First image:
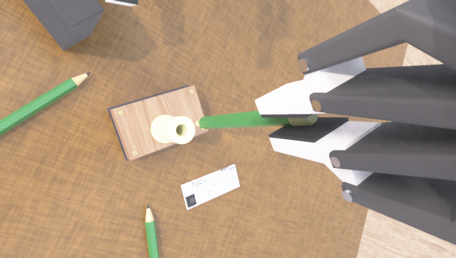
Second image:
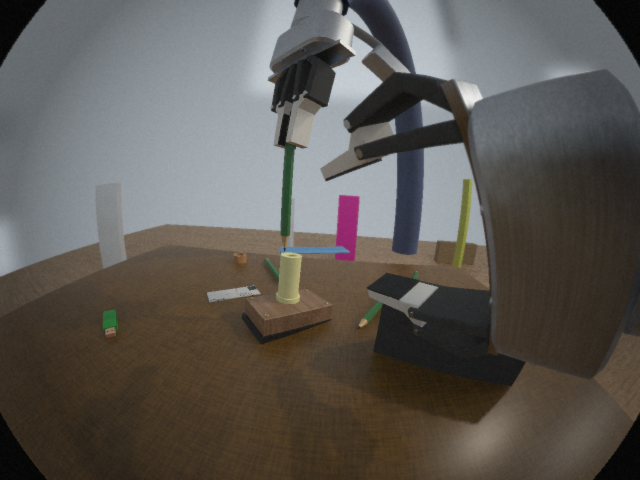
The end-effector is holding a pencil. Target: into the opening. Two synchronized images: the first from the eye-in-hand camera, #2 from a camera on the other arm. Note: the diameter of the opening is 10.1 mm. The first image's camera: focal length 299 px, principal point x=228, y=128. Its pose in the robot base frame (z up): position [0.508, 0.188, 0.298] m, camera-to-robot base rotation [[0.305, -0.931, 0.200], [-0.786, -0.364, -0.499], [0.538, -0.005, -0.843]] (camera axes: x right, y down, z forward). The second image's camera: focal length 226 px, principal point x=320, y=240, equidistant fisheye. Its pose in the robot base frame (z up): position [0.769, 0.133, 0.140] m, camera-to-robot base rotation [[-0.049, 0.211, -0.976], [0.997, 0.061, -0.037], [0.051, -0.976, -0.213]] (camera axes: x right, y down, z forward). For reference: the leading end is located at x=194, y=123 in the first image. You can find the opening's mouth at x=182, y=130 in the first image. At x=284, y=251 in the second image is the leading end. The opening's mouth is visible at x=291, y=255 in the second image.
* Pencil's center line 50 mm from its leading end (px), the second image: x=286, y=201
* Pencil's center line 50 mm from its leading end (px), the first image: x=226, y=121
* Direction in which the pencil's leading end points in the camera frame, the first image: [-0.53, 0.02, 0.85]
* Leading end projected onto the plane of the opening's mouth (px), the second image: x=284, y=256

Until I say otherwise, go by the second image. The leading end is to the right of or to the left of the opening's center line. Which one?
Left
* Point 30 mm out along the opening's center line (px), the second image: x=294, y=226

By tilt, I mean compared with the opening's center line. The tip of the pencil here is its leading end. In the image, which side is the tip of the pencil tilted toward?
Right

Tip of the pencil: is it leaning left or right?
Right.
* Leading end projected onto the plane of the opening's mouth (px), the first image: x=192, y=123
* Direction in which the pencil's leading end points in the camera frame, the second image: [-0.07, 0.97, 0.22]
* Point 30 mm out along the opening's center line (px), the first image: x=196, y=131
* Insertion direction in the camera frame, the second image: [-0.11, 0.98, 0.16]

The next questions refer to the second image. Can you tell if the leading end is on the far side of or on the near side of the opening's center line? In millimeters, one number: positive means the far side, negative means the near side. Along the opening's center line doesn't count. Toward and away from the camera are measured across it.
-7.1

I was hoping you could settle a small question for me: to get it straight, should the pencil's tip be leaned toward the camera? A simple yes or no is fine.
Yes

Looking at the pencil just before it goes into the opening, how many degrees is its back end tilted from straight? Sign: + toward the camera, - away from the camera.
+3°
